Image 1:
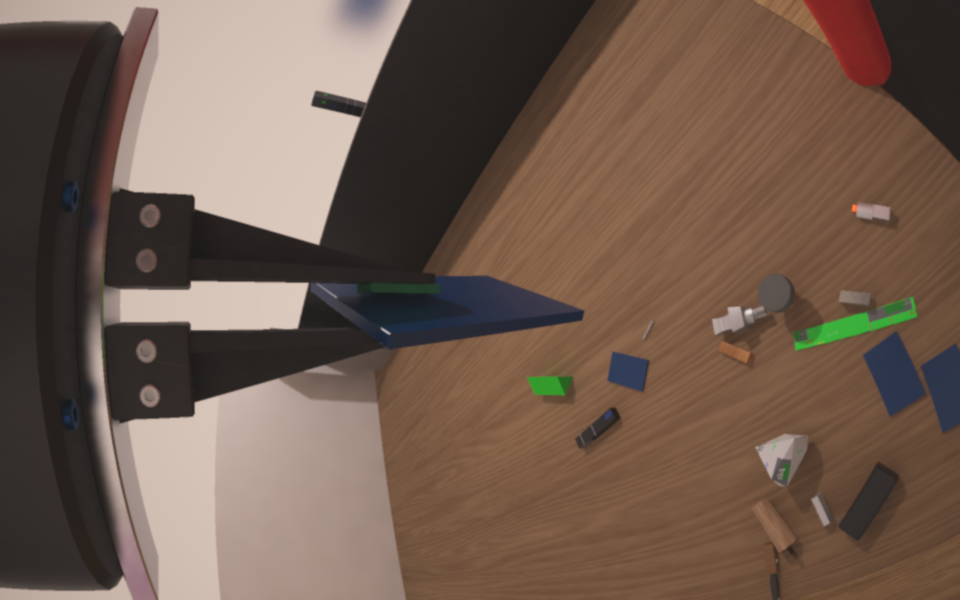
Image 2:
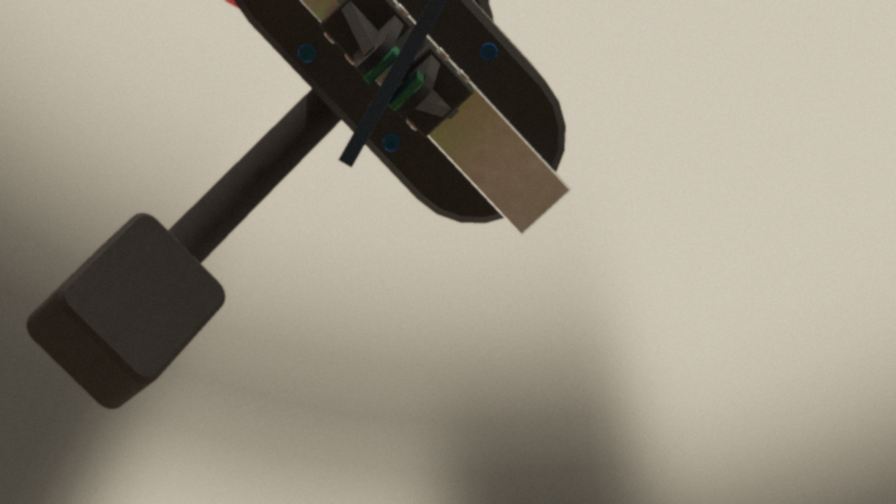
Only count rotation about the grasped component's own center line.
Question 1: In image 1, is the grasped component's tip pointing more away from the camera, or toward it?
Away

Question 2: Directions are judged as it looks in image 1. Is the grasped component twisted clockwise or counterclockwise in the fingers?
Clockwise

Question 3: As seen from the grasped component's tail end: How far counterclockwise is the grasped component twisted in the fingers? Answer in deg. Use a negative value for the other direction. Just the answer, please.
-16.8
